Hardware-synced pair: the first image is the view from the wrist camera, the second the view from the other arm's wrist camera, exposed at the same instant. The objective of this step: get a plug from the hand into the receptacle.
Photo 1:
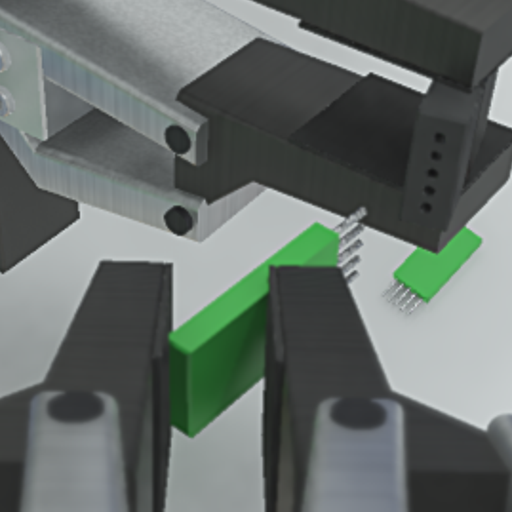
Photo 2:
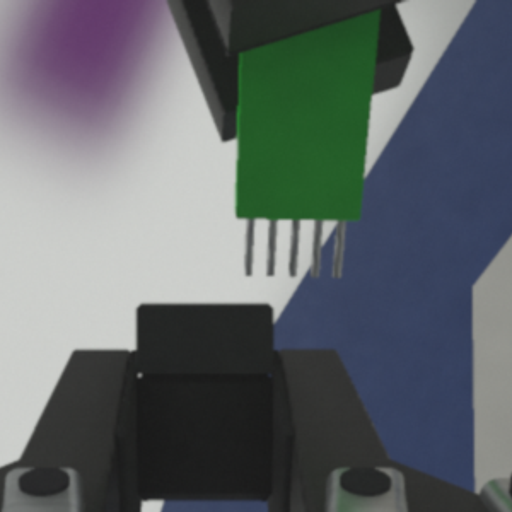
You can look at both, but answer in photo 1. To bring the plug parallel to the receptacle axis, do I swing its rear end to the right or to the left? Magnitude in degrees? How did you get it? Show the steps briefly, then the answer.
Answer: Tip at (359, 242)
30 mm back along its center line: (200, 372)
If it were straight, that would be at (283, 405)
The difference has a component of 91.0 px to the left
At about 9.17 px/mm, that's 91.0 / 9.17 = 9.9 mm
Its rear end leans asin(9.9 / 30) = 19° that way, so its tip points to the right
Answer: Right, 19 degrees
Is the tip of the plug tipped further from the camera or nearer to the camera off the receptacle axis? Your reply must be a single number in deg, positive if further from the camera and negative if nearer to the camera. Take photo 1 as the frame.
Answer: -5
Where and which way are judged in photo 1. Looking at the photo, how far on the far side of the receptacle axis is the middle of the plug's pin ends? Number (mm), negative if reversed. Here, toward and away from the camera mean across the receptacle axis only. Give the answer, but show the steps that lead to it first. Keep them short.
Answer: Photo 1: tip at (359, 242), receptacle at (432, 174)
Photo 2: tip at (292, 275), receptacle at (204, 304)
Let g be the gap along the axis, d the offset away from photo 1's camera, and s the offset to the right in photo 1
s ≈ -4.6 mm
In photo 1 it looks 11.1 mm out along the axis: 0.58 g + 0.81 d + 0.02 s = 11.1
In photo 2 it looks 3.3 mm out along the axis: 1.0 g - 0.01 d + 0.05 s = 3.3
Solving: g = 3.6 mm, d = 11.2 mm
Answer: 11.2
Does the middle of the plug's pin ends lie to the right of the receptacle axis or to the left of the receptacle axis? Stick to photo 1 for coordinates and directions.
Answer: Left
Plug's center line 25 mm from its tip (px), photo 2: (307, 48)
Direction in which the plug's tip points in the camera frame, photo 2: [-0.02, 0.88, 0.48]
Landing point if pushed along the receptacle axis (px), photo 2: (292, 307)
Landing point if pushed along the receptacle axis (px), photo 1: (367, 225)
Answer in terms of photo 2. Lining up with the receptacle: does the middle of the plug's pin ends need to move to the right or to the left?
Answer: Left
